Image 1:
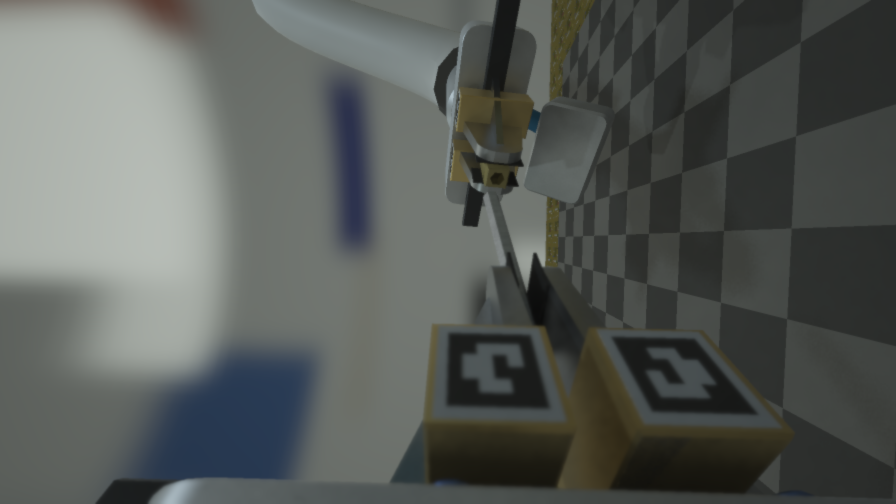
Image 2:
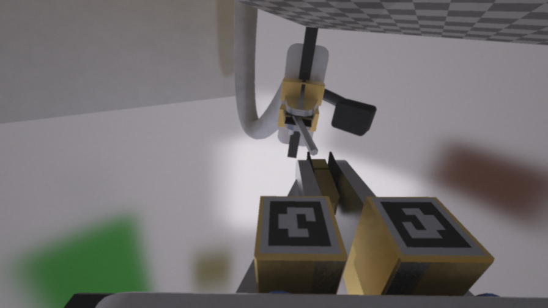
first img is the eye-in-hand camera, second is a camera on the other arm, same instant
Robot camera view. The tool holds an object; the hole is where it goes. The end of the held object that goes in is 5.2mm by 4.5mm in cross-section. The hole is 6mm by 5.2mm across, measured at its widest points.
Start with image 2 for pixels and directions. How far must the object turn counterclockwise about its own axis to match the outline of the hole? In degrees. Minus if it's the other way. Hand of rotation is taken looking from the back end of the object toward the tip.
-6
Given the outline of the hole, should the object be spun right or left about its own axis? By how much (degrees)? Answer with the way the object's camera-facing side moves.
left, 6°
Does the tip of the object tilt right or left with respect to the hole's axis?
right
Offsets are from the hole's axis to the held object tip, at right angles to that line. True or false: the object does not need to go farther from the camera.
True
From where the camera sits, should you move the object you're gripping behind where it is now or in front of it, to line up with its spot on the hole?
In front
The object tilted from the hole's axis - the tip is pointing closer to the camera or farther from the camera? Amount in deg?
farther, 8°
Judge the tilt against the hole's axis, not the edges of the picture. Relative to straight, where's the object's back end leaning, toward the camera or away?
It's leaning toward the camera.
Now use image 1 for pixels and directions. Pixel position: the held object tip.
[490, 196]
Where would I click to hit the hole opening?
[497, 178]
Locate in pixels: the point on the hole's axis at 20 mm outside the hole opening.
[503, 202]
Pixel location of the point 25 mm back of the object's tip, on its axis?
[504, 247]
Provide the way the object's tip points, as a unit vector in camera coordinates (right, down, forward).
[-0.08, -0.72, 0.69]
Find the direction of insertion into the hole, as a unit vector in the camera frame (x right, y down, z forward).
[0.00, -0.60, 0.80]
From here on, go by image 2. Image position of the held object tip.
[314, 152]
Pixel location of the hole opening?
[315, 166]
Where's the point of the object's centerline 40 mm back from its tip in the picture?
[298, 120]
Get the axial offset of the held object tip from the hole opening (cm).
2.30 cm
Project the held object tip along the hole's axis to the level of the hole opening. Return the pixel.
[321, 177]
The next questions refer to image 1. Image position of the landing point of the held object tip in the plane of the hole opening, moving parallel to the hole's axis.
[484, 168]
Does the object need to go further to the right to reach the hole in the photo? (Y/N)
Y
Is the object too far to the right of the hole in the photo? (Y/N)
N
